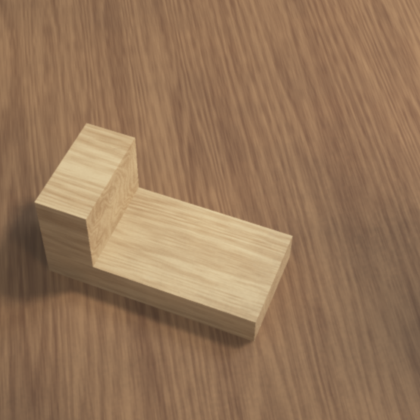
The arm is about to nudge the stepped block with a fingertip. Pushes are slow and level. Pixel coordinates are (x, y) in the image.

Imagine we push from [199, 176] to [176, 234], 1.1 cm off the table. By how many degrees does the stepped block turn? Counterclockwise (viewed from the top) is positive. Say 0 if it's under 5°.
-20
